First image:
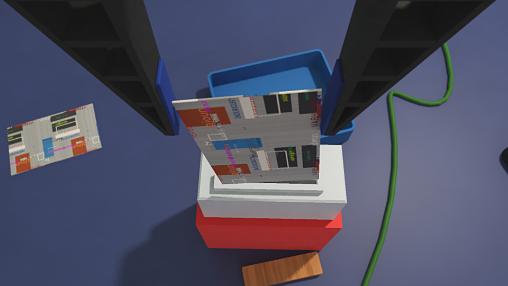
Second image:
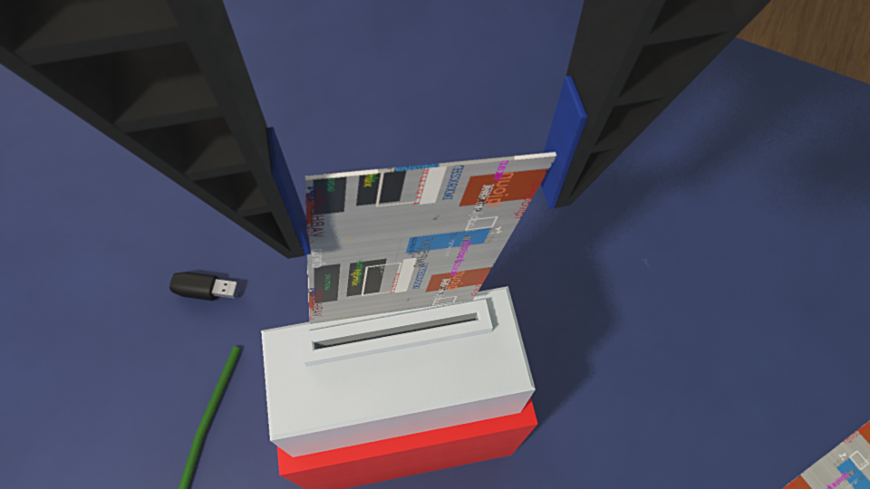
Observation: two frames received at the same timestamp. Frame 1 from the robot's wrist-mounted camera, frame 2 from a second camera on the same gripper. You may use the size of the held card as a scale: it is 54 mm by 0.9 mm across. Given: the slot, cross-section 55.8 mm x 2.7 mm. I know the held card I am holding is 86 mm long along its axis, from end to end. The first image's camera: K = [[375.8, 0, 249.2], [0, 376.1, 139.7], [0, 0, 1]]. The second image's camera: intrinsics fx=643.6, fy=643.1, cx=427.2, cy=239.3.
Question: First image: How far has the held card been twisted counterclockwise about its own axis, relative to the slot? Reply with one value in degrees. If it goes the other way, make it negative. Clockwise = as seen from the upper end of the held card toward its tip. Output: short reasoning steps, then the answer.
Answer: Across its tip, its midline runs from (224, 183) to (316, 178)
Matched to the slot, that would run from (224, 182) to (316, 179)
So it's rolled about 1° counterclockwise
Answer: +1
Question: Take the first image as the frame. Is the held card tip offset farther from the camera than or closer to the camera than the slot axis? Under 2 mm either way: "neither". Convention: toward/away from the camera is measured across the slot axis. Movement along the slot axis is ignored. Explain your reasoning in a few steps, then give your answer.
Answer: The first image: tip at (269, 181), slot at (268, 180)
The second image: tip at (393, 310), slot at (396, 330)
Let g be the gap along the axis, d the offset away from the first image's camera, and s the offset to the right in the first image
s ≈ 0.6 mm
In the first image it looks -0.3 mm out along the axis: 0.34 g + 0.94 d = -0.3
In the second image it looks 6.3 mm out along the axis: 0.31 g - 0.95 d + 0.09 s = 6.3
Solving: g = 9.1 mm, d = -3.6 mm
Answer: closer
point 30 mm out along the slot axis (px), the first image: (271, 160)
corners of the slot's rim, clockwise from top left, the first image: (221, 177), (316, 179), (316, 183), (220, 181)
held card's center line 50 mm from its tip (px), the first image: (257, 141)
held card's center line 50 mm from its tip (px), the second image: (413, 242)
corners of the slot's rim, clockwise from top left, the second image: (313, 341), (477, 311), (478, 319), (314, 349)
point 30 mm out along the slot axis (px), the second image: (392, 298)
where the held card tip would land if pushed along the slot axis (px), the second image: (394, 320)
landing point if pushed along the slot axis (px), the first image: (269, 186)
